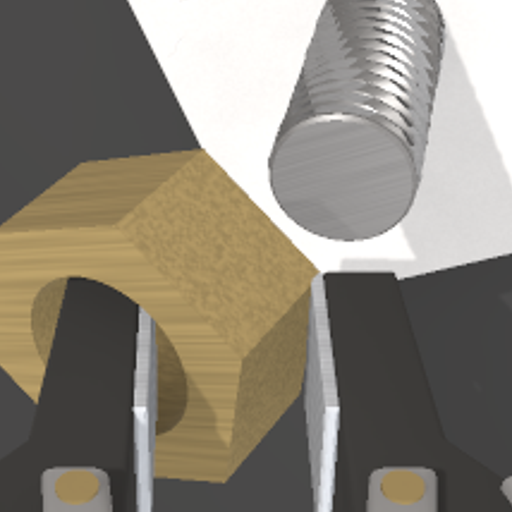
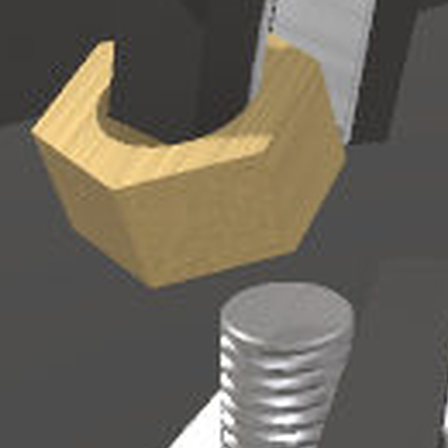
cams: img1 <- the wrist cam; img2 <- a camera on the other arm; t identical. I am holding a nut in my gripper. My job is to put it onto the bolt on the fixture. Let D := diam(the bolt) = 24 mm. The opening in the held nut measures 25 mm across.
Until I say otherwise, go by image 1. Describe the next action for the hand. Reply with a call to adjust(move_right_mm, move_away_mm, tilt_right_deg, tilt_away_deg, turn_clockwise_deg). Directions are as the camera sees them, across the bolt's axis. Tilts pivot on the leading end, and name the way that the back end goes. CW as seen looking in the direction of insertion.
adjust(16.4, -4.4, 19, -6, 0)
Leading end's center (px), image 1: (191, 276)
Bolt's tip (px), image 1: (341, 181)
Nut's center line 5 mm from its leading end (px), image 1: (172, 295)
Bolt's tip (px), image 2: (287, 311)
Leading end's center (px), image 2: (211, 194)
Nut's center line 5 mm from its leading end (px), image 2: (203, 171)
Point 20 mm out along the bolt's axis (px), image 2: (288, 209)
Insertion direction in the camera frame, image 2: [-0.11, 0.89, 0.44]
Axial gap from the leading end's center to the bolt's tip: 28 mm
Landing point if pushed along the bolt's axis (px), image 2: (213, 345)
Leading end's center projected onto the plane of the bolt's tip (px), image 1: (233, 171)
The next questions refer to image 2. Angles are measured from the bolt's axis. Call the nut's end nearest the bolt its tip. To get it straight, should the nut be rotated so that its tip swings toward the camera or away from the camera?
Toward the camera
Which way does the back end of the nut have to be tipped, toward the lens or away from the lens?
Away from the lens
